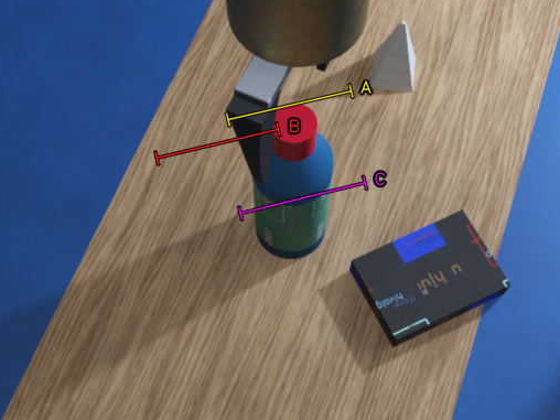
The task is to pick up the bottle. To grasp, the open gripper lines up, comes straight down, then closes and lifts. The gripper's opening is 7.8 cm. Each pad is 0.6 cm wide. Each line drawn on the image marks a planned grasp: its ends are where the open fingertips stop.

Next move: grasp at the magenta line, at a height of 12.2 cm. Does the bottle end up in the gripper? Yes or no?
No
